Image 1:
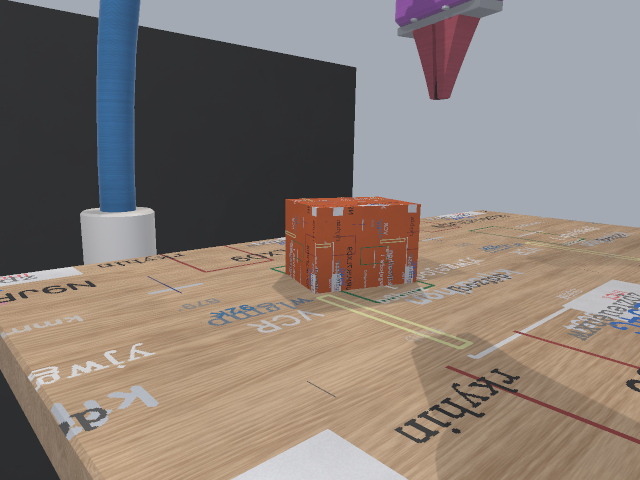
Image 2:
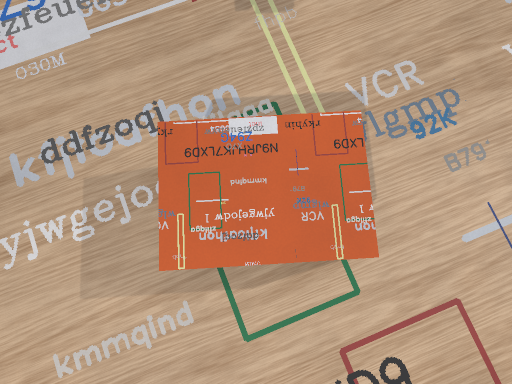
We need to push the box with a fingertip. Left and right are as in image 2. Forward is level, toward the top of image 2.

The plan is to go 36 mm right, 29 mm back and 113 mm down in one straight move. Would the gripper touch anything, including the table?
Yes
